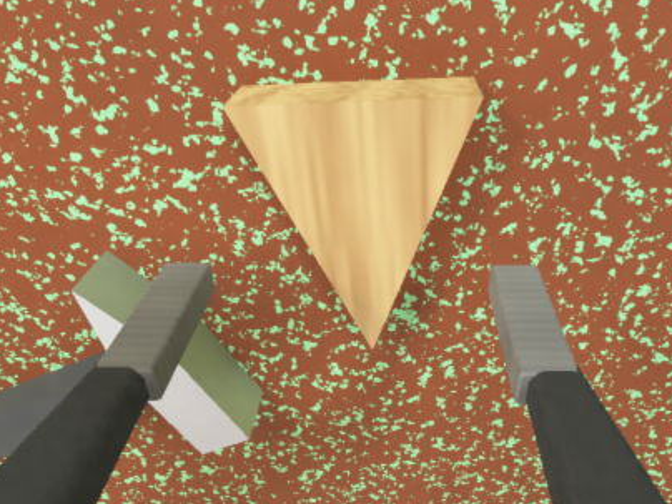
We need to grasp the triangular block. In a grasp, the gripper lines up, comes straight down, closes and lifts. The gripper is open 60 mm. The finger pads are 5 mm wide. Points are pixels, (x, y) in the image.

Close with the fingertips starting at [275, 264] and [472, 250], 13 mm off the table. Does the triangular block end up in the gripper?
Yes.
